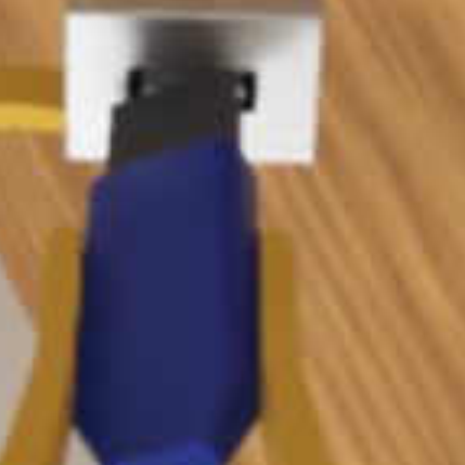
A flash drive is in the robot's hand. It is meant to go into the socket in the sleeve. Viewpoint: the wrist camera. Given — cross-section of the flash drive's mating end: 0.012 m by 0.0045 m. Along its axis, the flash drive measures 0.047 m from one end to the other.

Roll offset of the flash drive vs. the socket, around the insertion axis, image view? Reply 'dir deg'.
ccw 25
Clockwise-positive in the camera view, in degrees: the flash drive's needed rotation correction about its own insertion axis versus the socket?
25°
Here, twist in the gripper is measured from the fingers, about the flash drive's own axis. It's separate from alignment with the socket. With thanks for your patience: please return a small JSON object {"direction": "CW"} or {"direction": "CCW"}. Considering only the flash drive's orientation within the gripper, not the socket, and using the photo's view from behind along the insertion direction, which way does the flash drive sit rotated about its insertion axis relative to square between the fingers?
{"direction": "CCW"}
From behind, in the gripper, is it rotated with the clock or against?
against
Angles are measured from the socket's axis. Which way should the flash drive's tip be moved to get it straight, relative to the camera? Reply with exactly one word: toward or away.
away
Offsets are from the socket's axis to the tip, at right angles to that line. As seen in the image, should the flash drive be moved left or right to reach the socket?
Right
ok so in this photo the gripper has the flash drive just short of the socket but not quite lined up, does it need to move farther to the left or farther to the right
farther to the right
